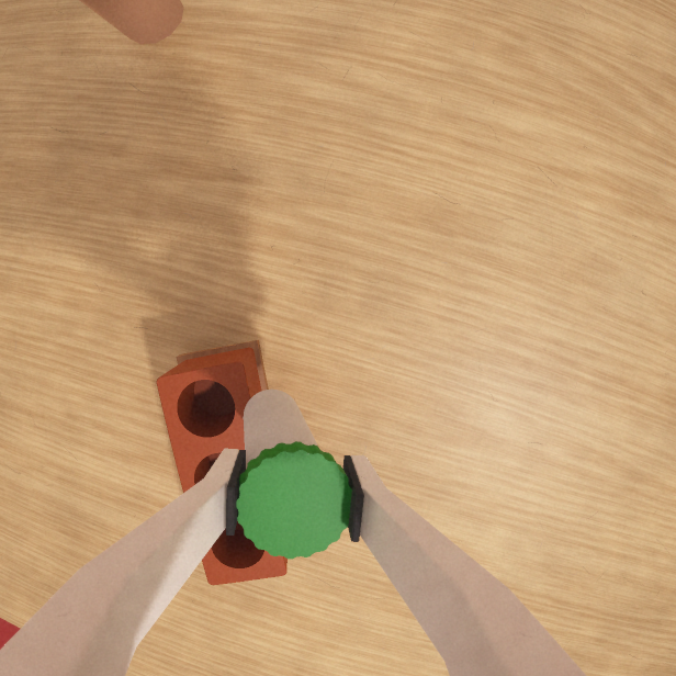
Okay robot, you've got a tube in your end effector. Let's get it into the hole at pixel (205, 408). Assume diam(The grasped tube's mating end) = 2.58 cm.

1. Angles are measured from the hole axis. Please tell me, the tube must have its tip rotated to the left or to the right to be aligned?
To the right.
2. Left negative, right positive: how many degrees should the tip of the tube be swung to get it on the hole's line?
6°
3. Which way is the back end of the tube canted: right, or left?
It's canted right.
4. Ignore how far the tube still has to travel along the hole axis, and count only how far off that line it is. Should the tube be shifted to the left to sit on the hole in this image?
Yes
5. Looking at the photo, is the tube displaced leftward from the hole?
No
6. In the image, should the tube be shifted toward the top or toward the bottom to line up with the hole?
Toward the top
